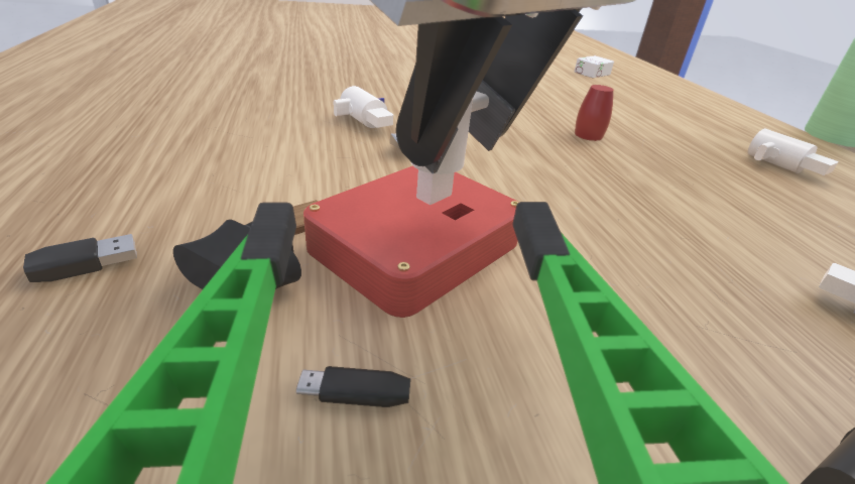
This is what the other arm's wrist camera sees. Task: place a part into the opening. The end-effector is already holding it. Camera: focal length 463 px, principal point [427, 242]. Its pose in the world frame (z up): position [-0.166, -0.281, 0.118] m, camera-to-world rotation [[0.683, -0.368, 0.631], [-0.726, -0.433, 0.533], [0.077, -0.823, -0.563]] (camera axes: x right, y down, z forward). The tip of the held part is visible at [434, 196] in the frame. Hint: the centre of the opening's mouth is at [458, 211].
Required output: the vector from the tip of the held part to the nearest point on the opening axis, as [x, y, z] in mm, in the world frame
[15.4, -1.0, 0.0]
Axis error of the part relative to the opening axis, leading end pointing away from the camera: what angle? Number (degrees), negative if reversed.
0
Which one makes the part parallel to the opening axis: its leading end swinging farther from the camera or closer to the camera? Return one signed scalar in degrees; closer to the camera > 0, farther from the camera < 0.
0
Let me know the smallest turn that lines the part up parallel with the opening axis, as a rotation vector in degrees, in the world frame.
[0, 0, 0]
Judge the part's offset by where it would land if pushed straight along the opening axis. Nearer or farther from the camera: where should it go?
farther
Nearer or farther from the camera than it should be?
nearer
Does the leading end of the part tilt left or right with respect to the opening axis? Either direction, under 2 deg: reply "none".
none
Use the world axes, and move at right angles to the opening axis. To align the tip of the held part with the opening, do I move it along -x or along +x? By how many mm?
+x, 15 mm
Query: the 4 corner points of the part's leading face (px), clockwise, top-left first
[417, 198], [437, 189], [450, 195], [430, 205]
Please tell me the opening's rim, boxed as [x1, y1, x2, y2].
[440, 202, 474, 220]
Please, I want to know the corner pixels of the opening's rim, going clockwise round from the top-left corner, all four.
[440, 212], [460, 202], [474, 210], [455, 220]
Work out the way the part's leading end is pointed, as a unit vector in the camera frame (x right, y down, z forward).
[-0.08, 0.82, 0.56]
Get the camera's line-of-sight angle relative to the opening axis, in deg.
60 deg
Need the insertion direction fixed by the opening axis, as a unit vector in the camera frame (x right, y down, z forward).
[-0.08, 0.82, 0.56]
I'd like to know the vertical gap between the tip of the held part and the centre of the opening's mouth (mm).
12 mm
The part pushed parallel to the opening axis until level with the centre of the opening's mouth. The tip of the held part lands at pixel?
[431, 222]
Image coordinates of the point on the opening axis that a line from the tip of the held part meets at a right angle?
[461, 186]
